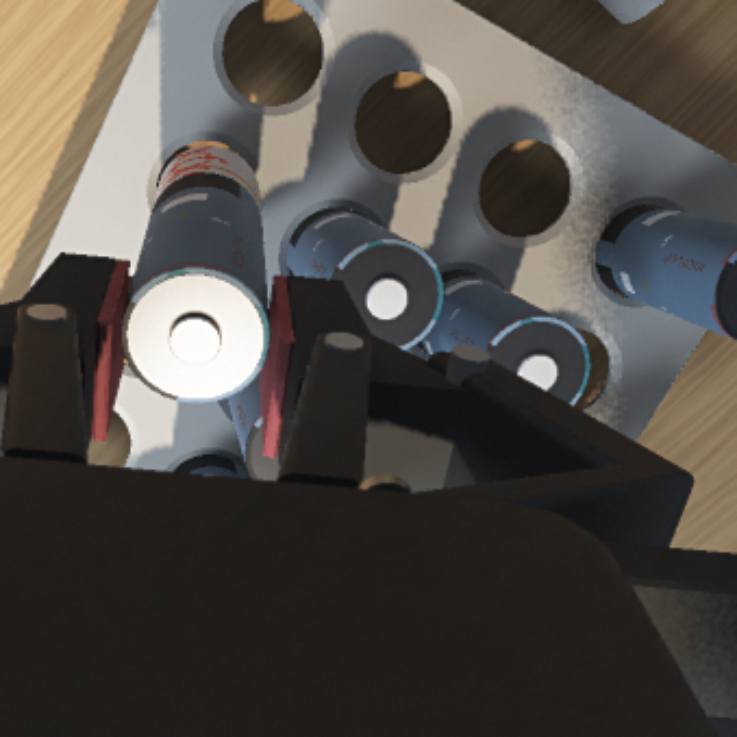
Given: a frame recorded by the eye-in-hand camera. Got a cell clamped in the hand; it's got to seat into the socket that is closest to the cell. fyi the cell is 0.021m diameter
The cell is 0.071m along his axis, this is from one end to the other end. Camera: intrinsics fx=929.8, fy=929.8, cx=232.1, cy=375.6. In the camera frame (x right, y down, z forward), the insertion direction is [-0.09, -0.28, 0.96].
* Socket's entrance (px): (206, 192)
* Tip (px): (208, 196)
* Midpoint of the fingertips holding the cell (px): (197, 321)
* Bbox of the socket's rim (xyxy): [156, 141, 256, 242]
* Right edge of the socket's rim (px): (256, 192)
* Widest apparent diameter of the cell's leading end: 102 px
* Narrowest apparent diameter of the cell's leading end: 99 px
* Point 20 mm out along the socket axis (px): (213, 202)
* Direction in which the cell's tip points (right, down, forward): [0.00, -0.45, 0.89]
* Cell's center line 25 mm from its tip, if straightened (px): (218, 209)
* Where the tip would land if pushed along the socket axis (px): (206, 192)
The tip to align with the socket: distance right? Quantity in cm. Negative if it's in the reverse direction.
0.0
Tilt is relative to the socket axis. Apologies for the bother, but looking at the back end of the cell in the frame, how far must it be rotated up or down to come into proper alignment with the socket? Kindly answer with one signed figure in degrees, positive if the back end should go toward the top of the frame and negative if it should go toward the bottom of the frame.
+10.6°
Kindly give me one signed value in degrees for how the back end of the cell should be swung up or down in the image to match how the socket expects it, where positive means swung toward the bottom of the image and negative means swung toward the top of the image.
-10.6°
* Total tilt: 11.9°
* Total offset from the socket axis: 0.0 cm
